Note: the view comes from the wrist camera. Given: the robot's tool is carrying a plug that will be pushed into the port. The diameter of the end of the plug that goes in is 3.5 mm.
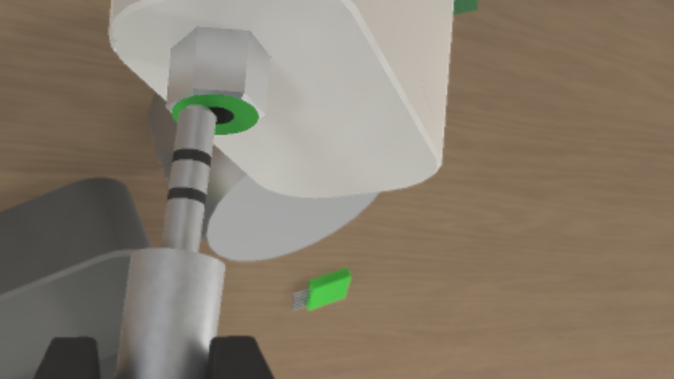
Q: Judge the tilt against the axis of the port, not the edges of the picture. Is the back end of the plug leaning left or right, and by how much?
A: Left, 2.6°

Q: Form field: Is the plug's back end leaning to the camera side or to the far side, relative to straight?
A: The back end leans 2.5° to the far side.

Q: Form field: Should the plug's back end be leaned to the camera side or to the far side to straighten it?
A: The back end should be leaned 2.5° to the camera side.

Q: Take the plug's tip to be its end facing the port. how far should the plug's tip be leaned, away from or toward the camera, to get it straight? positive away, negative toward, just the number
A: +2.5°

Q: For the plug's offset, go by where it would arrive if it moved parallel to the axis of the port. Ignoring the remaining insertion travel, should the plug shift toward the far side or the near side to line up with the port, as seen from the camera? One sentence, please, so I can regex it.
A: It should shift toward the far side.

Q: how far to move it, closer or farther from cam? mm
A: farther, 3.2 mm

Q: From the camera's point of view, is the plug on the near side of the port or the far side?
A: The near side.

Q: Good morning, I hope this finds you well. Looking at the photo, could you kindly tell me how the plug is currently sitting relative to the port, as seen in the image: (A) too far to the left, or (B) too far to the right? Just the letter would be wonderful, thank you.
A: A
